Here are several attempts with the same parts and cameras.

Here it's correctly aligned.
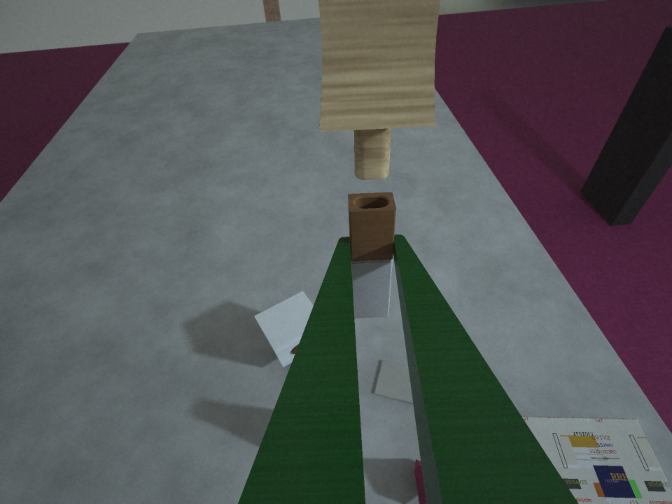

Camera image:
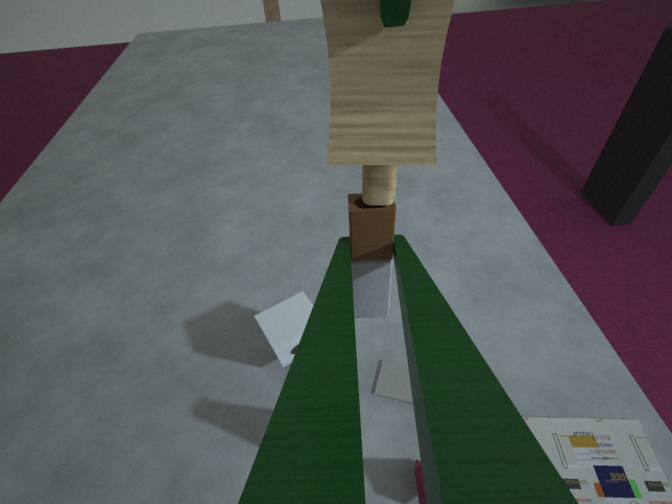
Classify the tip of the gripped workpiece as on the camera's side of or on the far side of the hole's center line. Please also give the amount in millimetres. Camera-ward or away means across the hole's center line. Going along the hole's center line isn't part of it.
Far side, 0.2 mm
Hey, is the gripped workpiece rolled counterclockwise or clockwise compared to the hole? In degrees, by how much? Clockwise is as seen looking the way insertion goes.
Clockwise, 5°
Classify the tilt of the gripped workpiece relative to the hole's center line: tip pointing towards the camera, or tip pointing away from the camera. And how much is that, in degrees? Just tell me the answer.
Away, 1°

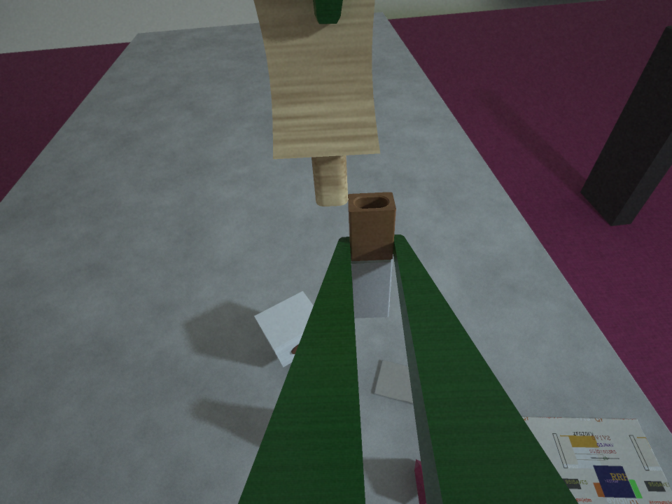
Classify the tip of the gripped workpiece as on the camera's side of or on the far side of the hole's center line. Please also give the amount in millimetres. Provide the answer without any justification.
Camera's side, 0.3 mm
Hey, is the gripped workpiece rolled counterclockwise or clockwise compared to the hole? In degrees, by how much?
Clockwise, 1°
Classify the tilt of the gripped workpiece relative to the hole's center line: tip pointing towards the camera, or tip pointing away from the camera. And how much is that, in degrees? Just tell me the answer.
Towards, 7°

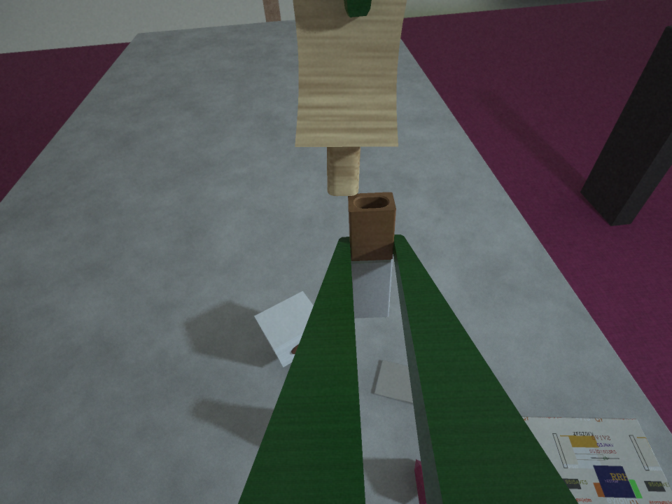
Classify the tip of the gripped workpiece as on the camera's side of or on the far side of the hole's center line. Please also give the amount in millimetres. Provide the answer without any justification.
Far side, 5.3 mm
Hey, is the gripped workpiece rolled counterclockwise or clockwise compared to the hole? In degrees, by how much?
Counterclockwise, 2°
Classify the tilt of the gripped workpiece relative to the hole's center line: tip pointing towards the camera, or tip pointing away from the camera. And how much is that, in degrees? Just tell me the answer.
Towards, 6°

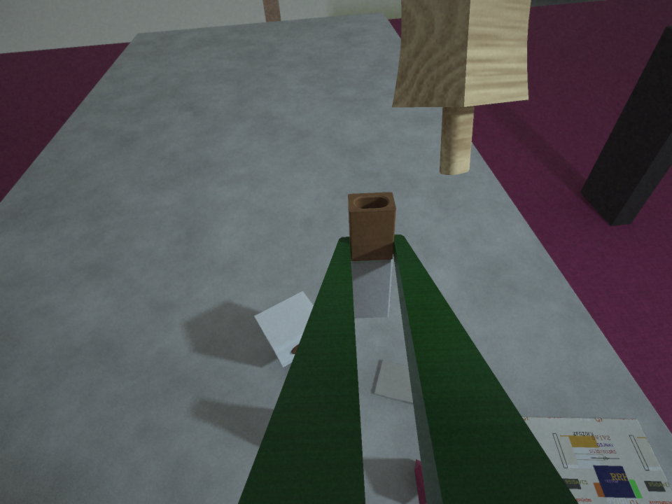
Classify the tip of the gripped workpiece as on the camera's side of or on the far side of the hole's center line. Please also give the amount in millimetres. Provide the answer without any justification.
Far side, 7.8 mm
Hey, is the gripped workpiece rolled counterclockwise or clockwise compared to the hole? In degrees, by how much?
Counterclockwise, 35°
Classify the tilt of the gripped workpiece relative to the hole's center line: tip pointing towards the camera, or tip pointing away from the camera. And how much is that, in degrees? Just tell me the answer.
Towards, 17°

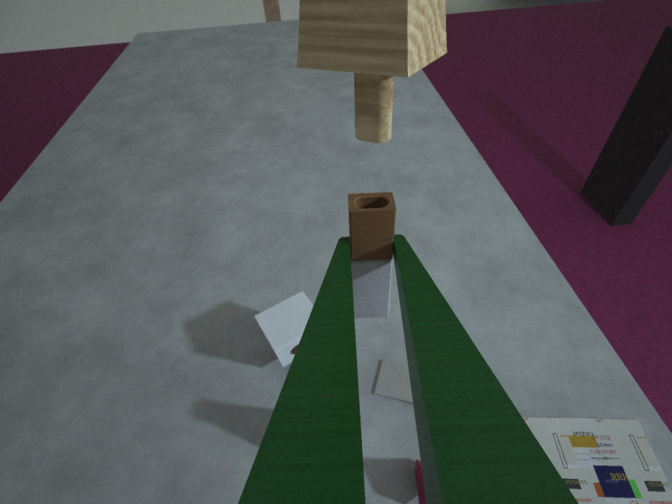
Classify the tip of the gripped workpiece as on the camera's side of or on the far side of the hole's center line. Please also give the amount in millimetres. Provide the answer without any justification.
Camera's side, 1.9 mm
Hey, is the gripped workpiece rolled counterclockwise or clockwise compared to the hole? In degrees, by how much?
Clockwise, 31°
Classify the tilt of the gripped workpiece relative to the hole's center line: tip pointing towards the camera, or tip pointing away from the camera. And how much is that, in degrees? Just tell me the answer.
Towards, 3°

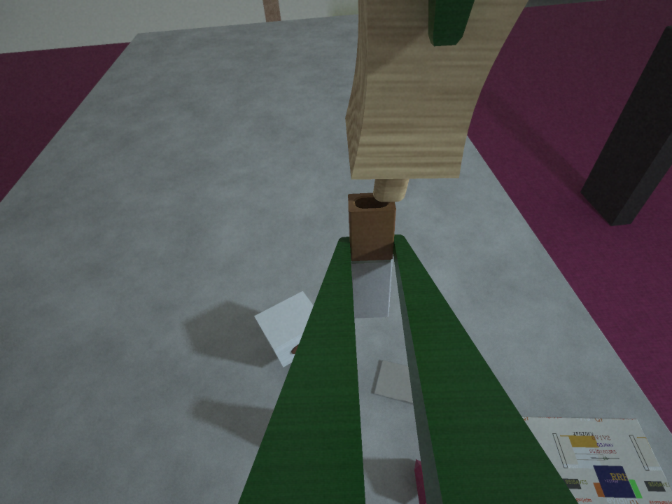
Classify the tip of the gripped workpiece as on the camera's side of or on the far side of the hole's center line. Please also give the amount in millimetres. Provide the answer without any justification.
Far side, 2.5 mm
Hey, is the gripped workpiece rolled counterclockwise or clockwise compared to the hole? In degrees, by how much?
Counterclockwise, 2°
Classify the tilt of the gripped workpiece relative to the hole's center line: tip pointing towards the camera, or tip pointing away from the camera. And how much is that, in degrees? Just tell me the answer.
Away, 14°

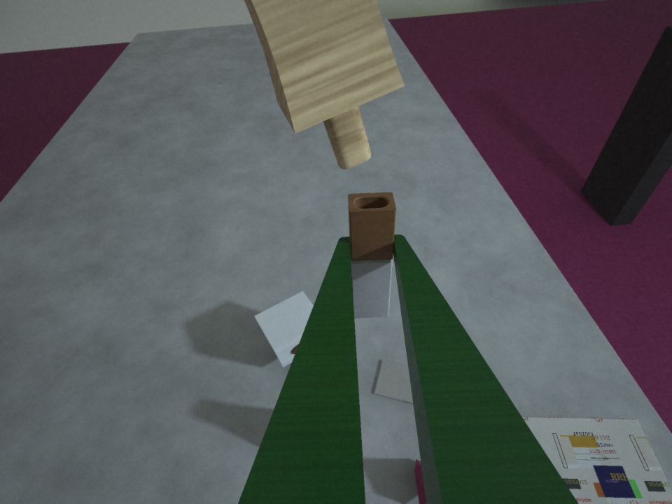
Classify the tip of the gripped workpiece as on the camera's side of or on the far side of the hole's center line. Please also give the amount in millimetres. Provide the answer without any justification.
Camera's side, 0.3 mm
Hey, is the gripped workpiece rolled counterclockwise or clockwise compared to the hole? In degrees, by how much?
Counterclockwise, 16°
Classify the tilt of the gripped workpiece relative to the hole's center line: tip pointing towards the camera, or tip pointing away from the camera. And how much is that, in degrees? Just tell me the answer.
Away, 2°
